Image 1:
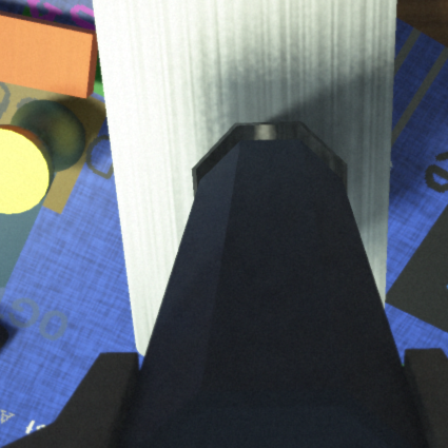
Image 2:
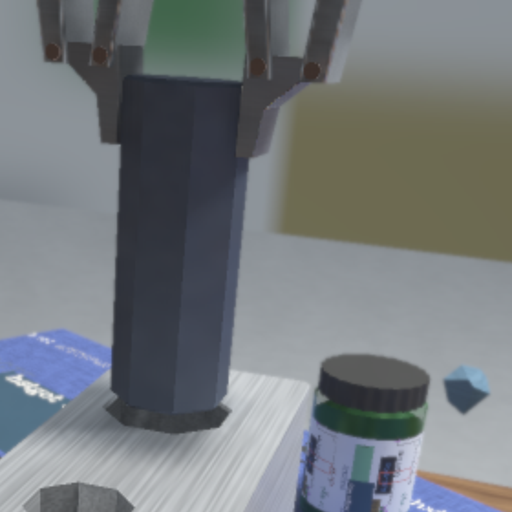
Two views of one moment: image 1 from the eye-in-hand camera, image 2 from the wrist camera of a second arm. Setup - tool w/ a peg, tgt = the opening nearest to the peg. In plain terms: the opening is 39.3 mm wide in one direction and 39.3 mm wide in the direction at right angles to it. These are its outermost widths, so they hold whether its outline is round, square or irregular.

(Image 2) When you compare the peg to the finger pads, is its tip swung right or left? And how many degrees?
0°
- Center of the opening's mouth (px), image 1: (270, 196)
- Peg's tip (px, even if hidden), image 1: (271, 205)
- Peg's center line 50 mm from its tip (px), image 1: (272, 304)
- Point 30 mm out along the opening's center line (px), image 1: (270, 244)
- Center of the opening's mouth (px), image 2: (167, 408)
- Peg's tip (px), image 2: (168, 394)
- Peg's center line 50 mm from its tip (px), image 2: (178, 246)
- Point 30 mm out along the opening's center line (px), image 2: (173, 322)
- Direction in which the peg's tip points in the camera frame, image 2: [-0.06, 0.92, 0.39]
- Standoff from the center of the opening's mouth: 4.7 mm
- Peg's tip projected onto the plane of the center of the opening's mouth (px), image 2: (167, 407)
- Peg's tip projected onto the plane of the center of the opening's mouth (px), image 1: (271, 199)
